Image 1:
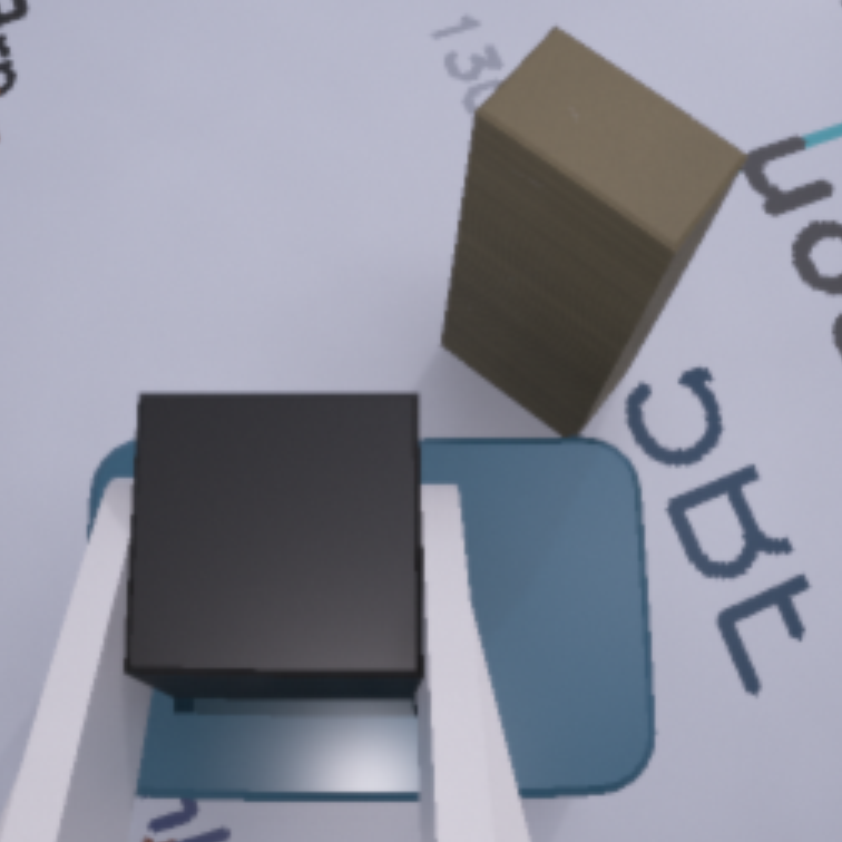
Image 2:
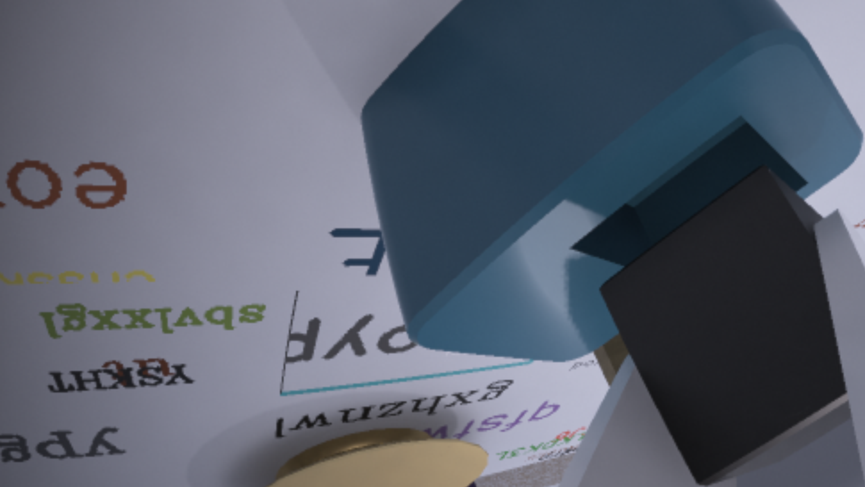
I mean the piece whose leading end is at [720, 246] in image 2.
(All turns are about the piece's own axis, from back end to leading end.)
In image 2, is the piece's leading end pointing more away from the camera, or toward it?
away
